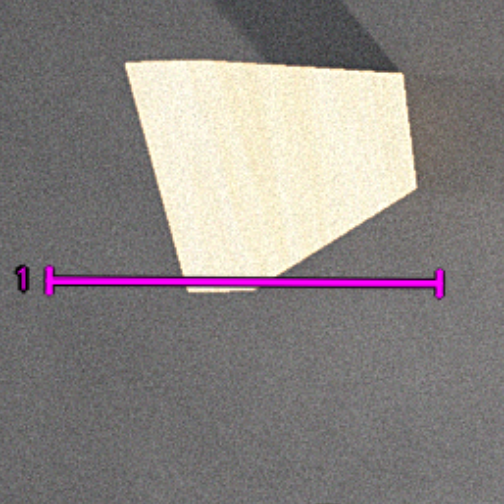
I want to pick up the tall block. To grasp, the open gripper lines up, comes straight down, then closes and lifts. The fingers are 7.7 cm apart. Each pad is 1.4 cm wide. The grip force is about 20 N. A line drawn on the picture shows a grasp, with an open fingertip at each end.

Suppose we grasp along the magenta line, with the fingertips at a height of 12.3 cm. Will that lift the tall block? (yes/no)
yes
